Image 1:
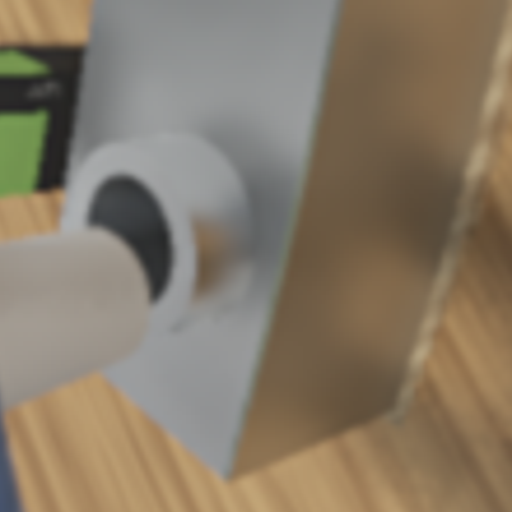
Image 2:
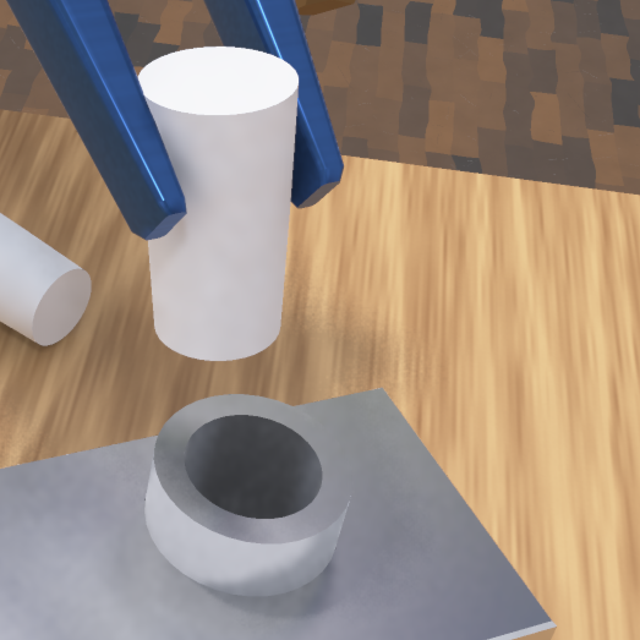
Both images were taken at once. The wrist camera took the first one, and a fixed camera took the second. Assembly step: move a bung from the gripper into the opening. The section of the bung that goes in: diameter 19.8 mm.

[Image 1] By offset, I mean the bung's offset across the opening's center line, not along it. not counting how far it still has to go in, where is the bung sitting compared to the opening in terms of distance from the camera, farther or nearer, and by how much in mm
nearer, 12.2 mm

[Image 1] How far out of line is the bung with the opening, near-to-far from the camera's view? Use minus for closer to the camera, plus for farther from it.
-12.2 mm

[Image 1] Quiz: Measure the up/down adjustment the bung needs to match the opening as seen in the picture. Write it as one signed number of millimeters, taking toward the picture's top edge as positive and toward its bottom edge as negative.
+6.2 mm

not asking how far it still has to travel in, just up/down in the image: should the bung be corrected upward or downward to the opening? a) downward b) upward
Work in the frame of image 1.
b

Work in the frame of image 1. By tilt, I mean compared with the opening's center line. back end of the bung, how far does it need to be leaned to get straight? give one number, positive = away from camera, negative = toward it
+10.2°
